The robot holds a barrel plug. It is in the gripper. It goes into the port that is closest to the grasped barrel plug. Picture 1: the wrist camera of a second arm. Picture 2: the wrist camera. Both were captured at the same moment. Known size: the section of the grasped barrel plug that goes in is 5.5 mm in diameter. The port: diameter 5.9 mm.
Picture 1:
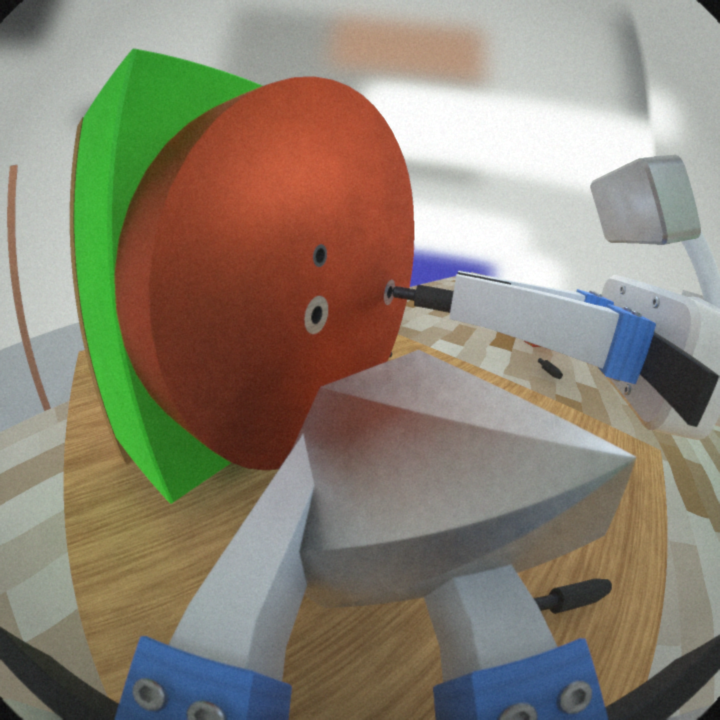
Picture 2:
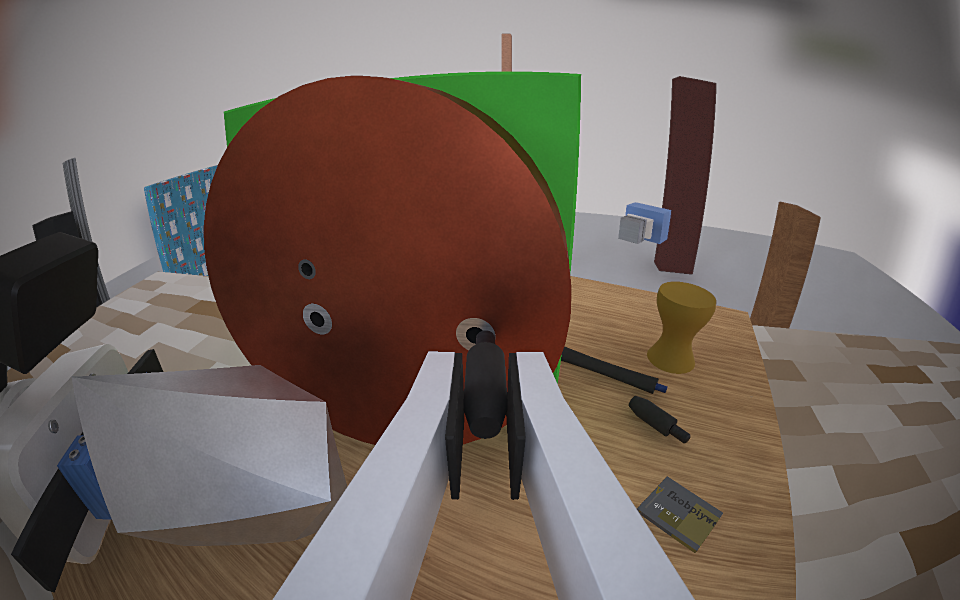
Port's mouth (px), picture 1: (389, 292)
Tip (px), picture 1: (393, 291)
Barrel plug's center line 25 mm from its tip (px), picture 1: (446, 300)
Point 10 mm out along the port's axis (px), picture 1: (410, 296)
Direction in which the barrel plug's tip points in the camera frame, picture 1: [-0.94, -0.21, 0.28]
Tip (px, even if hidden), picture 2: (485, 336)
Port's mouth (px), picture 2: (475, 335)
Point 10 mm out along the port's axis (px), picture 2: (468, 354)
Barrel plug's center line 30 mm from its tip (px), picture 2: (485, 404)
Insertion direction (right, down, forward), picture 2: [0.18, -0.44, 0.88]
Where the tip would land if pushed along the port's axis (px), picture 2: (485, 336)
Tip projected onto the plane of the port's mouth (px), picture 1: (392, 291)
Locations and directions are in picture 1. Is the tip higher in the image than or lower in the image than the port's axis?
Higher
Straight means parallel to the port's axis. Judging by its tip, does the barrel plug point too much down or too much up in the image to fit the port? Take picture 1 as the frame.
down
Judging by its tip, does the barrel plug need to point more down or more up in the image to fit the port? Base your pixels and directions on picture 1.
up
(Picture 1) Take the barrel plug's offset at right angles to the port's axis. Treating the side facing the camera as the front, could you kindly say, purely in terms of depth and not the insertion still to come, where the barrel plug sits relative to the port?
Behind it
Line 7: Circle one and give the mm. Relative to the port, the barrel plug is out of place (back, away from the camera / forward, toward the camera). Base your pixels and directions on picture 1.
Back, away from the camera, 3 mm
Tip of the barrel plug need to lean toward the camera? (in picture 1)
No
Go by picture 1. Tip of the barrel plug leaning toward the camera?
Yes
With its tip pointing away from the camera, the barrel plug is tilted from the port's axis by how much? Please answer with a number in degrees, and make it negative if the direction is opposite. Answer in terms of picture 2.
3
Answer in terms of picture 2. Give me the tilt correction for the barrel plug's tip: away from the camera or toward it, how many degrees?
Toward the camera, 3°
